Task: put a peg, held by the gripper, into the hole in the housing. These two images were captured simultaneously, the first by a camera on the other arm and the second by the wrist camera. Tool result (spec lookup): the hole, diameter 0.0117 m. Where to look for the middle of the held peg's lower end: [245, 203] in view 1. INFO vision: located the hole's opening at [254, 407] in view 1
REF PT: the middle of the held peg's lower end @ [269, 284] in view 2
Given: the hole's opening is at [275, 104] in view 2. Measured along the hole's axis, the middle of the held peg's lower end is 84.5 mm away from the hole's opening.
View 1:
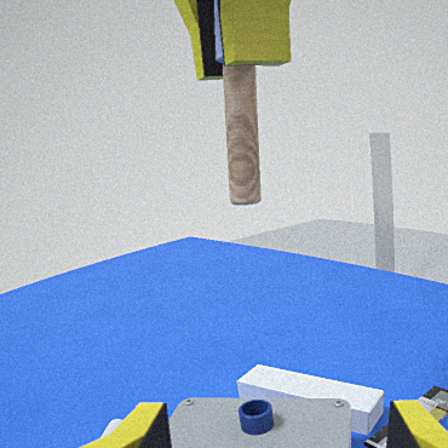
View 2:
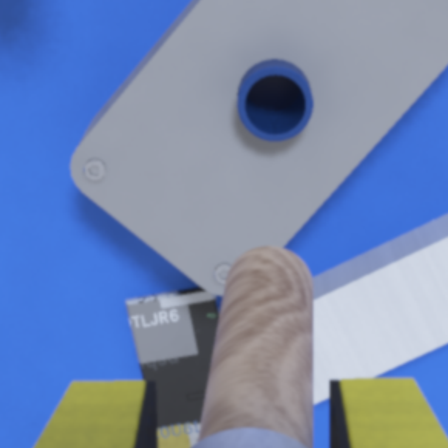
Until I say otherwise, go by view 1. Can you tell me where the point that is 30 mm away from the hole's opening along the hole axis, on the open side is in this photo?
[245, 344]
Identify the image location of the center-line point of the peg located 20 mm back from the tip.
[242, 147]
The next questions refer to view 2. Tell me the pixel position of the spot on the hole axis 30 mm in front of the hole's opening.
[279, 140]
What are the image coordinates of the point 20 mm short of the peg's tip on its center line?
[263, 350]
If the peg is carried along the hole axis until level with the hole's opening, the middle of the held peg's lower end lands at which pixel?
[262, 136]
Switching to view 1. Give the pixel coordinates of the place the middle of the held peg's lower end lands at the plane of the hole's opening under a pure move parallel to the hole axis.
[270, 405]
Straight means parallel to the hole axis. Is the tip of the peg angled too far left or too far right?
Too far left
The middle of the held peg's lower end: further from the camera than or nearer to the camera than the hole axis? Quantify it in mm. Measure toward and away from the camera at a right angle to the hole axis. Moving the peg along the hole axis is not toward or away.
0.4 mm further
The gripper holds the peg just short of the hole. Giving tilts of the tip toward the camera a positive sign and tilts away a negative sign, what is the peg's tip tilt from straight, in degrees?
-2°
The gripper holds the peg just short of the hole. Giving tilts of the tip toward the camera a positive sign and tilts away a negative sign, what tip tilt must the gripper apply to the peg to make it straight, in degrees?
+2°
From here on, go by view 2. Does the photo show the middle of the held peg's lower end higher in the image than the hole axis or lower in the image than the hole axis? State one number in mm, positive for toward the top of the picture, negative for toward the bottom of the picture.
-6.2
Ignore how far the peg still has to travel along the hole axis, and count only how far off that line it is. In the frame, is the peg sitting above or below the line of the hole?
Below
